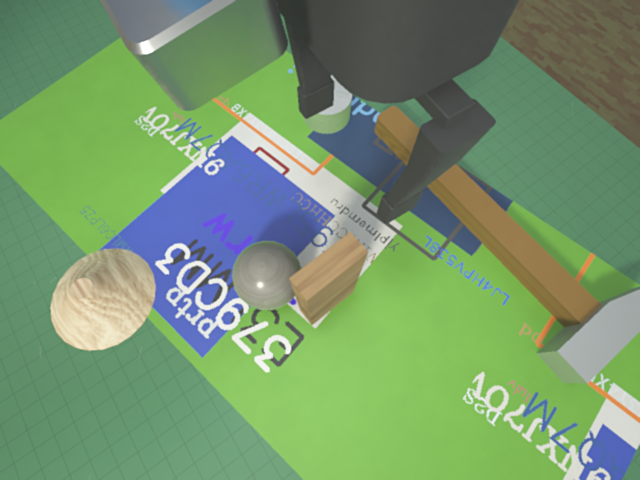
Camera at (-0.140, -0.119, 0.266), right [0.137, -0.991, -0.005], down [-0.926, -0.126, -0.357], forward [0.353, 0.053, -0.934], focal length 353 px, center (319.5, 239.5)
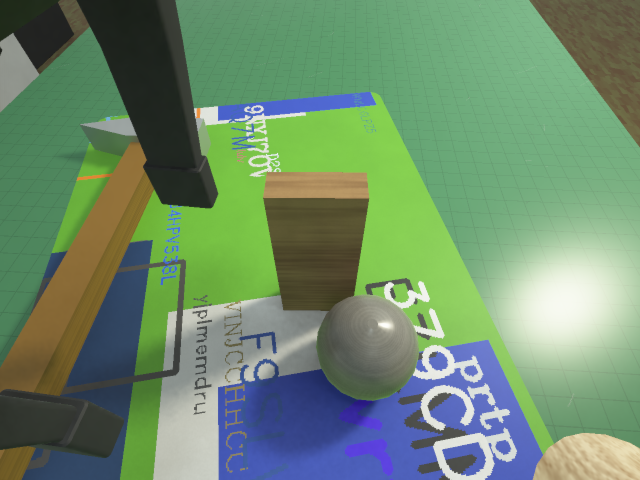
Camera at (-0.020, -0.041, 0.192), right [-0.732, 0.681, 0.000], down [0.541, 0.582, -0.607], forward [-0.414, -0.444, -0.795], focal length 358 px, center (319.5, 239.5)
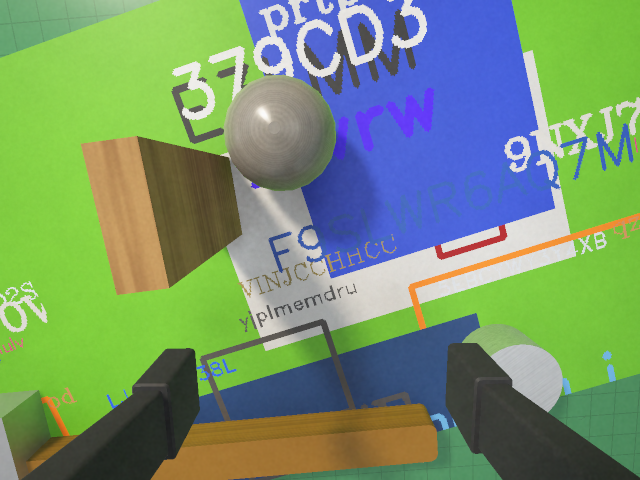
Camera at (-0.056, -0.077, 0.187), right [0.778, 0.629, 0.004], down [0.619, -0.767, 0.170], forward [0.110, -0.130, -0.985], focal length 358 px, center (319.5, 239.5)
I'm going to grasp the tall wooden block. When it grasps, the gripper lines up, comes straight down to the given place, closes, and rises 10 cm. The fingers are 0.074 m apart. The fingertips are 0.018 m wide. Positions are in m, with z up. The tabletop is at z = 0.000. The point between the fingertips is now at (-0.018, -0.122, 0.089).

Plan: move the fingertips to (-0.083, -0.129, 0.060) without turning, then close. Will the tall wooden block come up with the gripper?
Yes.

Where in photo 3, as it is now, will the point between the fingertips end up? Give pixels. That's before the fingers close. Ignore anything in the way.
(167, 244)

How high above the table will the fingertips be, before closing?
0.060 m

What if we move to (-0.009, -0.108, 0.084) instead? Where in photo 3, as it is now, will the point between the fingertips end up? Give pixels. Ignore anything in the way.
(371, 354)

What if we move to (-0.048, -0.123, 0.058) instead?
(256, 288)
